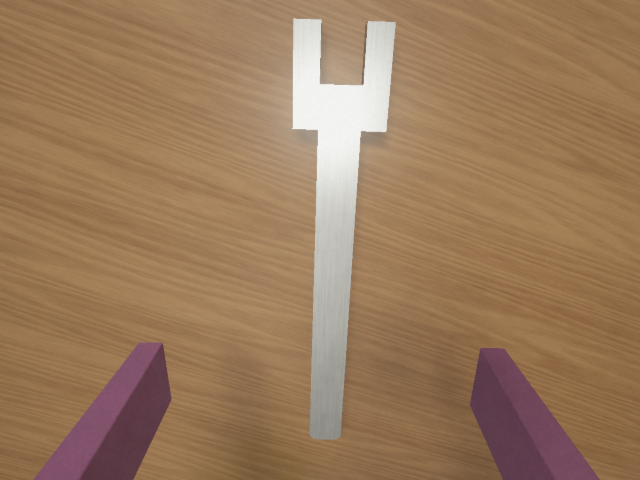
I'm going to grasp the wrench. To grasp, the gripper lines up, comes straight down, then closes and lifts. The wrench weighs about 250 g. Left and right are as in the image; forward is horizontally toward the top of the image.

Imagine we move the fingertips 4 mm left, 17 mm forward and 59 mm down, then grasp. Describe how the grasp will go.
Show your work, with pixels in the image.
Open fingertips: (202, 248) and (424, 251)
Their height above the table: 5 mm
Way in: clear.
The fingers overlap it by 4 mm from their tips.
Width at the pads: 15 mm
Once gripped, the pads press on it head-on.
Weight: about 250 g
Center of mass: (333, 248), 0 mm horizontally from the middle of where it's gripped
The pads can hold that.
Answer: It's held firmly, and lifts cleanly.

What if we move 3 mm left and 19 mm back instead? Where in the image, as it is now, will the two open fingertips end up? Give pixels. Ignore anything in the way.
(164, 420) and (455, 425)

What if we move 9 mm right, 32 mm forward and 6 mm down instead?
(189, 271) and (512, 276)

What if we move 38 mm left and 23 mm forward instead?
(26, 308) and (353, 313)

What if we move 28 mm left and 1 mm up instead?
(73, 375) and (382, 380)

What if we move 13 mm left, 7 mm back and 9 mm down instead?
(141, 371) and (424, 376)
